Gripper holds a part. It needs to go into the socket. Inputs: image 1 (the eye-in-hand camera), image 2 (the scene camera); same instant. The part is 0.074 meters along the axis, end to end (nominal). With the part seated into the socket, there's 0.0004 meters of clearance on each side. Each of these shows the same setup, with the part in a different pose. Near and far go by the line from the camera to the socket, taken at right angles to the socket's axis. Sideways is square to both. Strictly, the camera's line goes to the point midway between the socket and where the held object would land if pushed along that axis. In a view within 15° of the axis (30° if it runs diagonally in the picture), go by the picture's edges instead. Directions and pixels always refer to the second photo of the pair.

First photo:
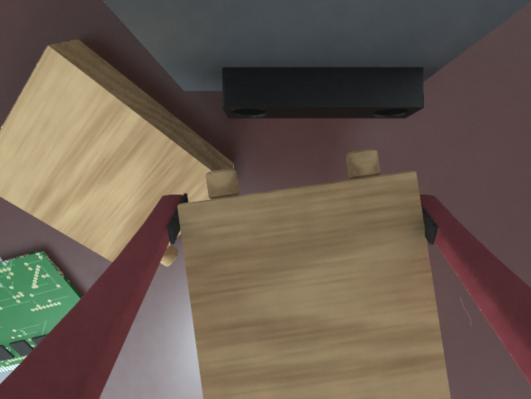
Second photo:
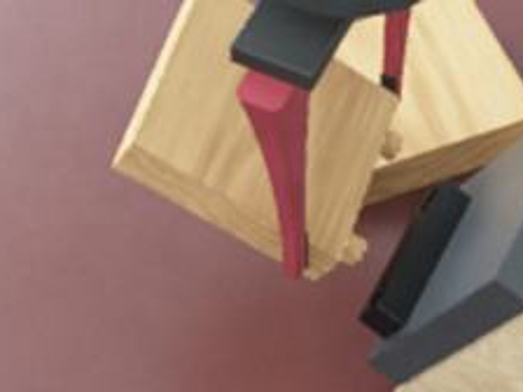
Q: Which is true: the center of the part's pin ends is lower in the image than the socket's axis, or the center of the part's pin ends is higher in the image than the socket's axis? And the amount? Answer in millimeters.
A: 7 mm higher
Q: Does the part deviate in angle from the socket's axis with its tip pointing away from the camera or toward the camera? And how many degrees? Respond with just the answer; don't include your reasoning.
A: 4.5° away
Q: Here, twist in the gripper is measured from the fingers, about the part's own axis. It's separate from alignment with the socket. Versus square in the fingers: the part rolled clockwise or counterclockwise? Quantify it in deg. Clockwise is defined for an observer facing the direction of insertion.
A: 0.0°
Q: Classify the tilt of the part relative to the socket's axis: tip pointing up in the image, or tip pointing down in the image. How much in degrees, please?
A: 6.7° up
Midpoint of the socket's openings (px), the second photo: (402, 247)
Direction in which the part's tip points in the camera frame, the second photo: [0.84, 0.41, 0.36]

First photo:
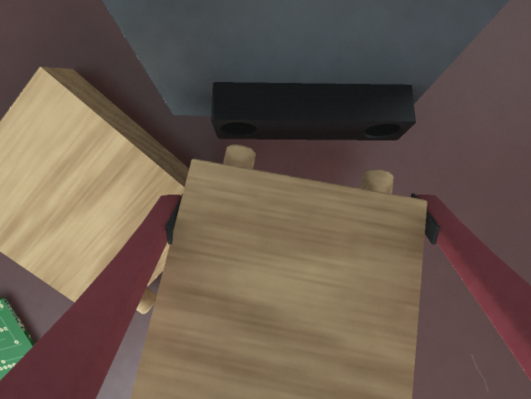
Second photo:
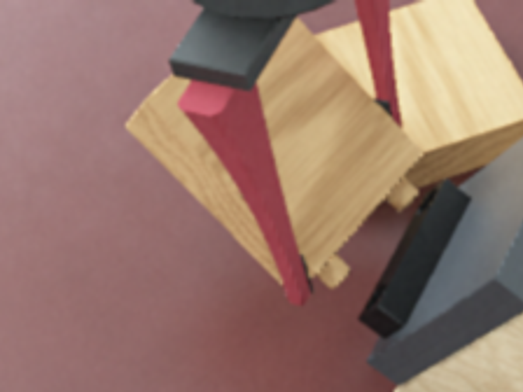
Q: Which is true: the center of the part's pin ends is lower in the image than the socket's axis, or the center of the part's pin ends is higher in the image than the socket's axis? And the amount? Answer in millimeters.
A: 3 mm lower
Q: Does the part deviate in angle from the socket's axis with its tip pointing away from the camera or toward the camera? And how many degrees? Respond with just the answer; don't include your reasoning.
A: 6.0° toward
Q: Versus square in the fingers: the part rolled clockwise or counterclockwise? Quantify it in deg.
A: 0.0°
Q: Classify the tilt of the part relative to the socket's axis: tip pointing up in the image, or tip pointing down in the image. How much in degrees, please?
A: 8.6° down
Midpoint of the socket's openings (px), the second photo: (402, 247)
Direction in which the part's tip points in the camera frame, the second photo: [0.70, 0.68, 0.23]

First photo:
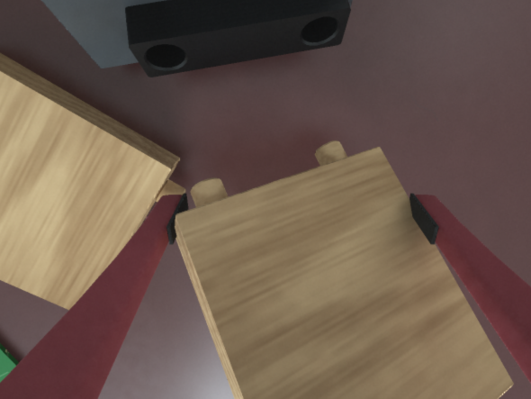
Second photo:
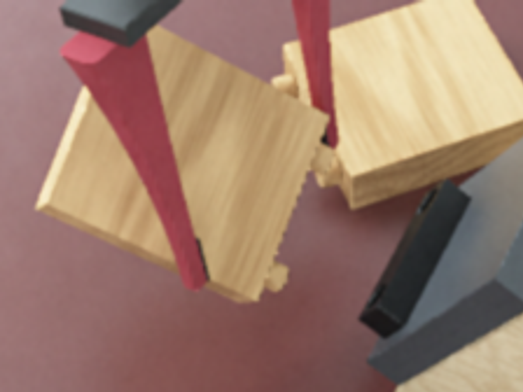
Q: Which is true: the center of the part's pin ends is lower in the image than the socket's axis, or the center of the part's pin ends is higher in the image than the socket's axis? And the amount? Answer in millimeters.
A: 11 mm lower
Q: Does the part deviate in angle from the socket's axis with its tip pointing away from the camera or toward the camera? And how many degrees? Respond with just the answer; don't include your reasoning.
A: 8.0° away
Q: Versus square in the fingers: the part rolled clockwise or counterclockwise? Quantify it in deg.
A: 18.0° clockwise
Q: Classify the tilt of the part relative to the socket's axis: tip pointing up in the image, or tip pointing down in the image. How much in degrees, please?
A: 10.2° up
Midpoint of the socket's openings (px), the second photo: (402, 247)
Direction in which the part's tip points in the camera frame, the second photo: [0.85, 0.34, 0.41]

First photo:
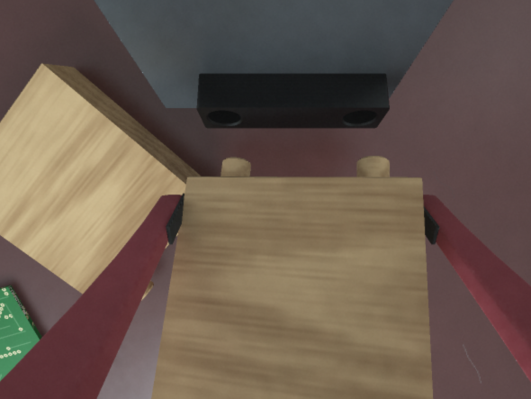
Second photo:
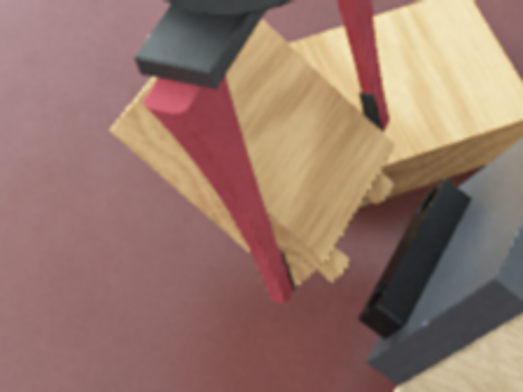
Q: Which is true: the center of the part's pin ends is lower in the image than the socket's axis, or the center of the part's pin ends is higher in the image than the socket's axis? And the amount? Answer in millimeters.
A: 3 mm lower
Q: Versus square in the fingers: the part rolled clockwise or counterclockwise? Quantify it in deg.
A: 13.1° counterclockwise
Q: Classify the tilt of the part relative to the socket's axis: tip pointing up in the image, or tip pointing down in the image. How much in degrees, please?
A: 4.8° down
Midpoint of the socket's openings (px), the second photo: (402, 247)
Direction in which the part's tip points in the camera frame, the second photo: [0.73, 0.60, 0.31]

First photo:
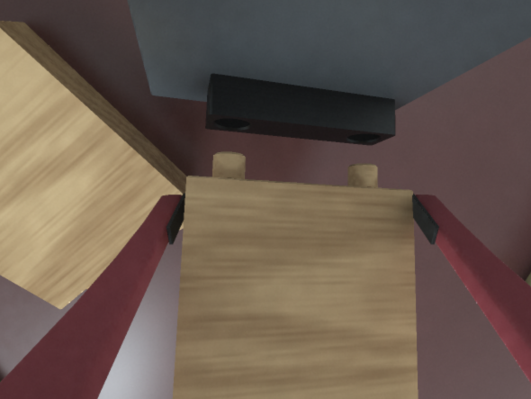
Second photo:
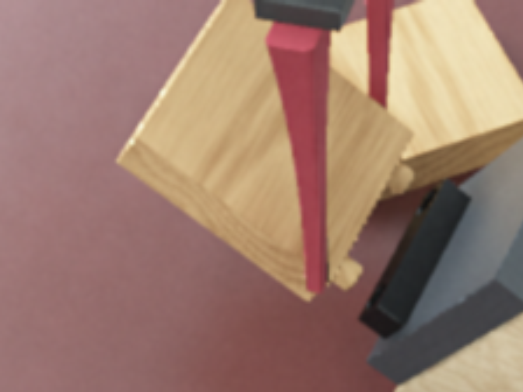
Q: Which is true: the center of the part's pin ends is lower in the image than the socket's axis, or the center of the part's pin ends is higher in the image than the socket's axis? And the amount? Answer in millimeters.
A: 0 mm
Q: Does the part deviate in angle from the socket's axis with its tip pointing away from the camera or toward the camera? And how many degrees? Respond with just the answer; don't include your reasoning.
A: 0.1° toward
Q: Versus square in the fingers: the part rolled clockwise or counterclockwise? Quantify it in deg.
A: 15.0° clockwise
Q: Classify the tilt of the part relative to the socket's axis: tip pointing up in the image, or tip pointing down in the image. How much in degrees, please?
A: 0.1° up
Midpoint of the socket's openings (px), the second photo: (402, 247)
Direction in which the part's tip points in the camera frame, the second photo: [0.79, 0.53, 0.31]

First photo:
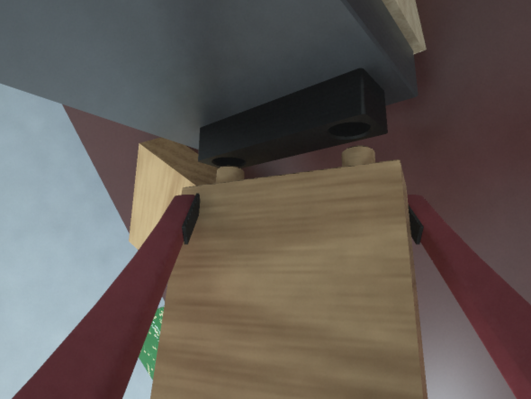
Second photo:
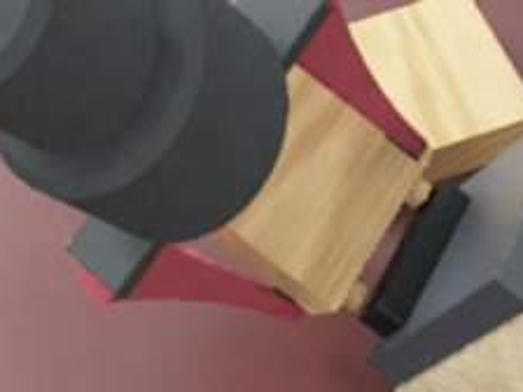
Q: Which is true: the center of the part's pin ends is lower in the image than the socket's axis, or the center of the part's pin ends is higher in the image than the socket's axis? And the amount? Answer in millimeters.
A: 2 mm lower
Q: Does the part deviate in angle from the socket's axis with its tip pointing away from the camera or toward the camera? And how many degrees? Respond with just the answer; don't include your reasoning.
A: 7.4° away
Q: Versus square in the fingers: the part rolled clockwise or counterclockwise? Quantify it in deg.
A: 24.2° counterclockwise
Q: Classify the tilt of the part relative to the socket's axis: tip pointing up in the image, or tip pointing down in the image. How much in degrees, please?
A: 2.1° down
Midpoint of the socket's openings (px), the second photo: (402, 247)
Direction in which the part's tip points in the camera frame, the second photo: [0.74, 0.52, 0.44]
